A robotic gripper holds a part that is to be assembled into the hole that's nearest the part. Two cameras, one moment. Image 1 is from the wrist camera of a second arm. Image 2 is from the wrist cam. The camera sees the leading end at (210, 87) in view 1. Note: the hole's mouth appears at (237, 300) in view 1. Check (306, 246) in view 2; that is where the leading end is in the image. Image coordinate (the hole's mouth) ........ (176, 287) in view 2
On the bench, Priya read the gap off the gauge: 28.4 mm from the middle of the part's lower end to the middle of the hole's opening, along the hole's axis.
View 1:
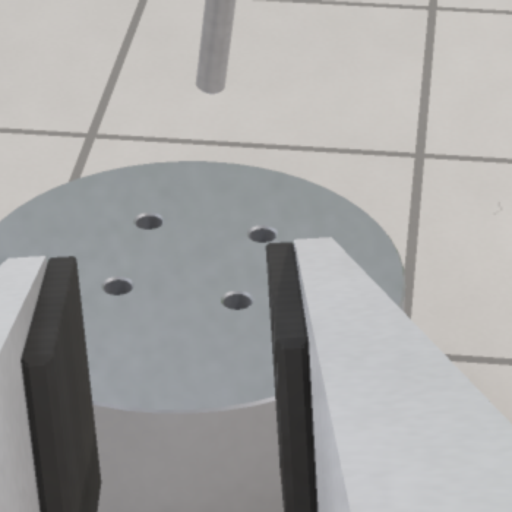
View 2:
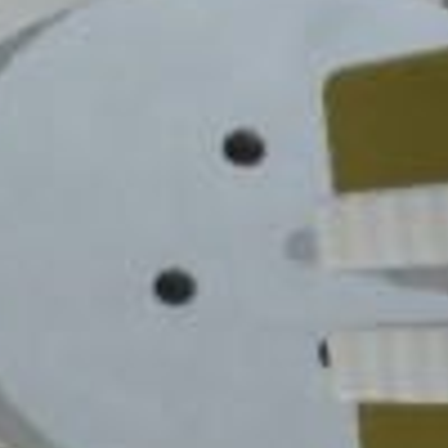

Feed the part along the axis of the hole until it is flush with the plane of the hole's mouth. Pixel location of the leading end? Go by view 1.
(215, 305)
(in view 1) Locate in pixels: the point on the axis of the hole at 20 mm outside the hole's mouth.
(234, 151)
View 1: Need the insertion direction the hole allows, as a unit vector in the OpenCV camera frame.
[-0.01, 0.77, 0.64]
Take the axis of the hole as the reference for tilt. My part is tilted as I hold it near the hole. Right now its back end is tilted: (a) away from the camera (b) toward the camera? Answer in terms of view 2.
b
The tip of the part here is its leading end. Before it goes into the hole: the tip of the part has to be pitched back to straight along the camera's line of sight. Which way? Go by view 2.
Toward the lens
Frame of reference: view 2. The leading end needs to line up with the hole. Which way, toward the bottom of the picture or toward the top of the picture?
Down
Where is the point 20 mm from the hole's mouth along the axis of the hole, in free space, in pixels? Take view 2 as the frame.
(269, 281)
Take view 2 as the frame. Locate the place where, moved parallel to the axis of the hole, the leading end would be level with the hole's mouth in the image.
(169, 259)
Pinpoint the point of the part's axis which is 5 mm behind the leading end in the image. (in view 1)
(214, 46)
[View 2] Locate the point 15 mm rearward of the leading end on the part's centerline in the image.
(372, 258)
